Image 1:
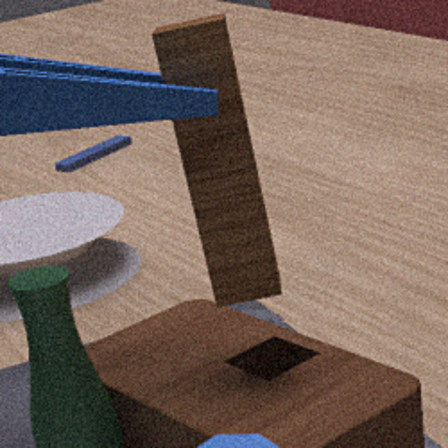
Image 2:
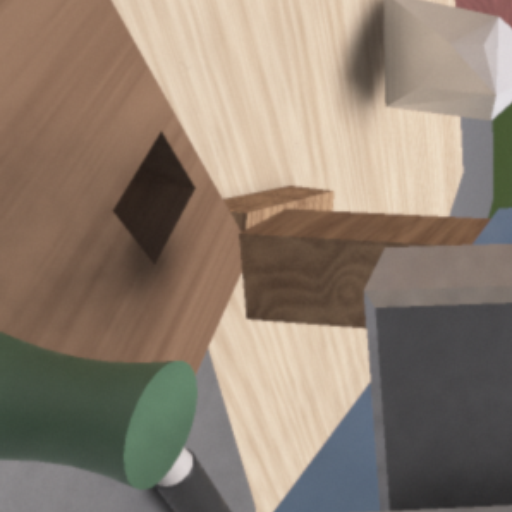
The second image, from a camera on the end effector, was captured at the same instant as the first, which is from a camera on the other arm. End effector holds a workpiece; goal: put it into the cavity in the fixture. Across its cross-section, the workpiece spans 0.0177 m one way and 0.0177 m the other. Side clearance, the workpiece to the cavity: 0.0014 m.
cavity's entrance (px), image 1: (271, 357)
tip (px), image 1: (249, 291)
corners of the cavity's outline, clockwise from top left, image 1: (222, 361), (274, 335), (321, 353), (268, 381)
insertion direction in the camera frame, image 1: [0.11, 0.86, 0.50]
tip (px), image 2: (266, 261)
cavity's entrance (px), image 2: (157, 198)
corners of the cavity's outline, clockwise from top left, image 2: (161, 130), (195, 188), (154, 265), (112, 210)
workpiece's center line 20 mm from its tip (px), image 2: (358, 267)
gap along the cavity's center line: 25 mm
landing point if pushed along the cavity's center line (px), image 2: (148, 246)
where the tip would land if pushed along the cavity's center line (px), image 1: (261, 373)
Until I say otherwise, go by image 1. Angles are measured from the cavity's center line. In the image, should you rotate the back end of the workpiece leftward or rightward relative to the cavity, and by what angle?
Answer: Rightward, 4°
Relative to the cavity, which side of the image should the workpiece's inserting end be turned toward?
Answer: Left
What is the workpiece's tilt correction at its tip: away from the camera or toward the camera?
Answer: The tip needs 6° away from the camera.
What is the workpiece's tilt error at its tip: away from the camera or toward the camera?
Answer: The tip is off by 6° toward the camera.
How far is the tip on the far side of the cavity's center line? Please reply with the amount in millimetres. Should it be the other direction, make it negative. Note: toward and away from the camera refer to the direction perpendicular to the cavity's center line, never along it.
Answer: -9
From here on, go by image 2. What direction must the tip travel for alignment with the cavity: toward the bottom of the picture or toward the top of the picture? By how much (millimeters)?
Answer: up, 10 mm
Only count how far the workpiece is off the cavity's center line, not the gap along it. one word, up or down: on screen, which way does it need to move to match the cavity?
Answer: up
